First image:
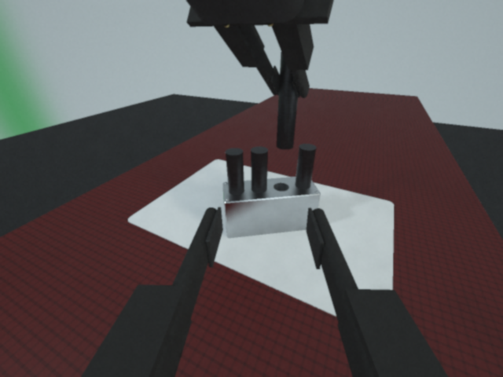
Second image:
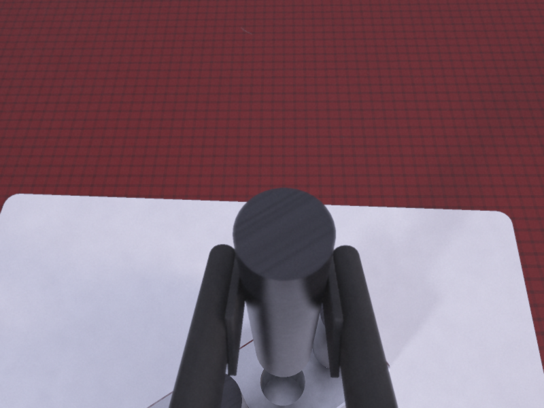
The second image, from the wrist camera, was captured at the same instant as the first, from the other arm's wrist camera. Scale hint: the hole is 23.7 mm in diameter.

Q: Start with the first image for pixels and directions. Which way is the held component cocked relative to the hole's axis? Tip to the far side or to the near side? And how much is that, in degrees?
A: 0°

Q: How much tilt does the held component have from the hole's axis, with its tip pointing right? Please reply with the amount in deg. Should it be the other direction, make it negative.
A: 0

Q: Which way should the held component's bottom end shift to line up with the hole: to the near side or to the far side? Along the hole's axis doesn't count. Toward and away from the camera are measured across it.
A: near side

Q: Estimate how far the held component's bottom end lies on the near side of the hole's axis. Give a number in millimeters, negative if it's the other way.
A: -2.2

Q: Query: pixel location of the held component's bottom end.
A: (284, 146)

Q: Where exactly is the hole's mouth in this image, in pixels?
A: (281, 186)

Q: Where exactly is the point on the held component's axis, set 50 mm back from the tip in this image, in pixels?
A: (287, 108)

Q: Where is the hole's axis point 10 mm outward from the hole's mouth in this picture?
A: (281, 181)

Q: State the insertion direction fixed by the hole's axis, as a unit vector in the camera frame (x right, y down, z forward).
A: [0.00, 0.84, 0.54]

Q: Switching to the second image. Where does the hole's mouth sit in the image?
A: (282, 381)

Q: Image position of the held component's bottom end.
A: (283, 347)

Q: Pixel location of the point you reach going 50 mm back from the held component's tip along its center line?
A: (283, 312)

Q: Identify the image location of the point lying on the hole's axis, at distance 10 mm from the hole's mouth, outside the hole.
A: (282, 378)

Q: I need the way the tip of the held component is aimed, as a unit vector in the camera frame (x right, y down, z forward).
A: [0.03, 0.50, 0.87]

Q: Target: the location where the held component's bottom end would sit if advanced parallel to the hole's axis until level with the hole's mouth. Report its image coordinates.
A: (283, 376)

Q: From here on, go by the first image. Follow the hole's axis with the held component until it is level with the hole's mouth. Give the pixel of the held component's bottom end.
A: (282, 186)
